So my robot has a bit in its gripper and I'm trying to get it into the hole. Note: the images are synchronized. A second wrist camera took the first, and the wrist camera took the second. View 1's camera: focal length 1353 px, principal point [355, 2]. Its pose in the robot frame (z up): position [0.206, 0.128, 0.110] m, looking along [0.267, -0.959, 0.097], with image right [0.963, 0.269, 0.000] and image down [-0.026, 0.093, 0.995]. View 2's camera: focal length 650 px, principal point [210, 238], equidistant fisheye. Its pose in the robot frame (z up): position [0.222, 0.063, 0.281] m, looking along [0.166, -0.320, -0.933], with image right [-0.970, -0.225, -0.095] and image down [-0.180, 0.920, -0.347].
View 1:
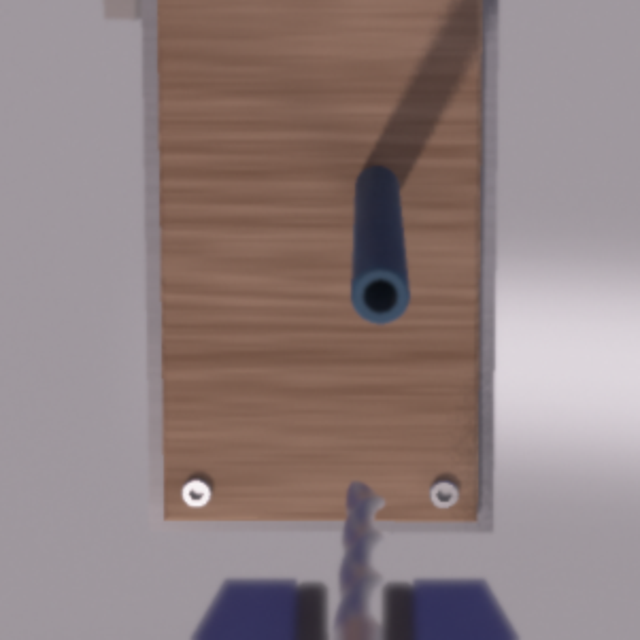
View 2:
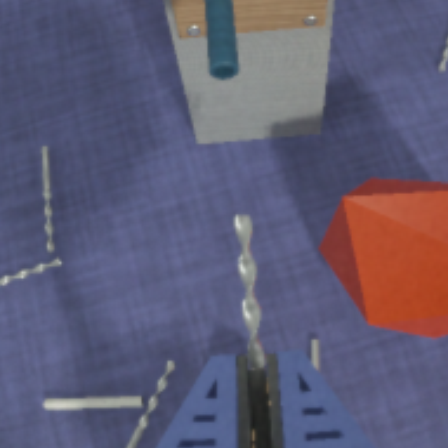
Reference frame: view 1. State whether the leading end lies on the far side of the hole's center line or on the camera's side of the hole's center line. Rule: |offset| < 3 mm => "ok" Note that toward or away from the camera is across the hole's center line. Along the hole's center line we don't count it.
Far side

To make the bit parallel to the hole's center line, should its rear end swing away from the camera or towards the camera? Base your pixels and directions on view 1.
Away

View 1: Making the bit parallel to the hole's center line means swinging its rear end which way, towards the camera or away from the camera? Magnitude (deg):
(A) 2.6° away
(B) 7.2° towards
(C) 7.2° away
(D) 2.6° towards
C

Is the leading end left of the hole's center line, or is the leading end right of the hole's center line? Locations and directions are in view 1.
Left
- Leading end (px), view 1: [365, 495]
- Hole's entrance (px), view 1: [380, 296]
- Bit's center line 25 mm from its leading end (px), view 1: [359, 615]
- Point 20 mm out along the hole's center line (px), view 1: [382, 358]
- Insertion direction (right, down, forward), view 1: [0.01, -0.10, 1.00]
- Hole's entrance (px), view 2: [224, 72]
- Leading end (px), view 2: [242, 216]
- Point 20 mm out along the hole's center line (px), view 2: [230, 148]
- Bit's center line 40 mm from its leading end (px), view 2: [261, 426]
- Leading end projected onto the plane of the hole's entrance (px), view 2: [229, 56]
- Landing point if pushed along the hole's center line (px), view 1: [366, 344]
